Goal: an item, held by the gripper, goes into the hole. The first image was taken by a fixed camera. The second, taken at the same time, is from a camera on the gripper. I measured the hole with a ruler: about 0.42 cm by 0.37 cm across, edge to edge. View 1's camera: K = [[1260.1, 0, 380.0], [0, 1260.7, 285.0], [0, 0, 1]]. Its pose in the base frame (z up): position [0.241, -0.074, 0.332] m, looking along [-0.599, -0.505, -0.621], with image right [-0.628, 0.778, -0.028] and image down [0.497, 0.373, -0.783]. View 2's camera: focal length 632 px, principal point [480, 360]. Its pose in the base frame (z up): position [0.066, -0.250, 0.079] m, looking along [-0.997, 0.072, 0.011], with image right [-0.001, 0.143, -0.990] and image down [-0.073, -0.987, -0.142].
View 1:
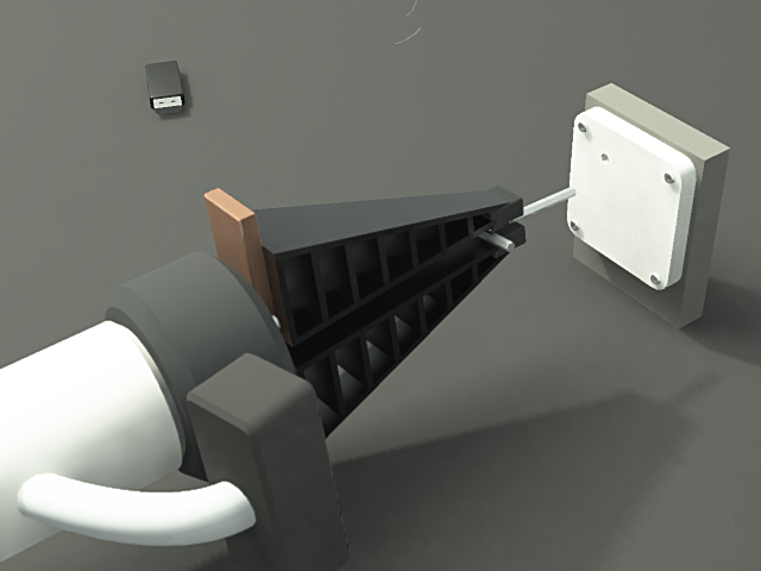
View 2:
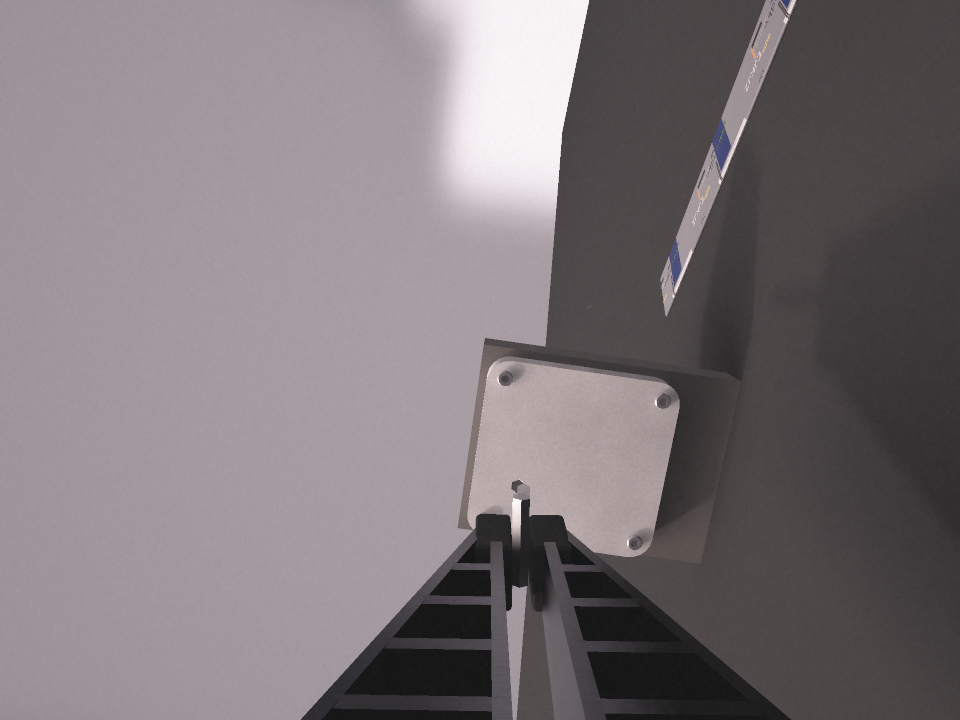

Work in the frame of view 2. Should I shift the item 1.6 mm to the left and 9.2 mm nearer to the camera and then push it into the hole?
Not yet. That move goes the wrong way. Tilt the item's rear end 3° to the right, pivoting on its tip. Twist it 7° clockwise, as seen from its rear end. Move the item 1.6 mm to the left and 9.2 mm further from the camera. Then slide it straight in.
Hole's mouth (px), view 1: [604, 158]
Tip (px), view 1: [573, 191]
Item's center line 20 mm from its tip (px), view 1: [534, 208]
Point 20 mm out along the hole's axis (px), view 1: [566, 176]
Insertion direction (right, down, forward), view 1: [0.81, -0.38, 0.45]
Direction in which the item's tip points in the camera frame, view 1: [0.80, -0.35, 0.49]
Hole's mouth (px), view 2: [518, 486]
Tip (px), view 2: [523, 489]
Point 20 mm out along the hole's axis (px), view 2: [519, 513]
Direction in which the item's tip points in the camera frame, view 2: [0.08, -0.16, 0.98]
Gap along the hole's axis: 25.3 mm
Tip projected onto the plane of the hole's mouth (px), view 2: [521, 457]
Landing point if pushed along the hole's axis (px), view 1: [622, 168]
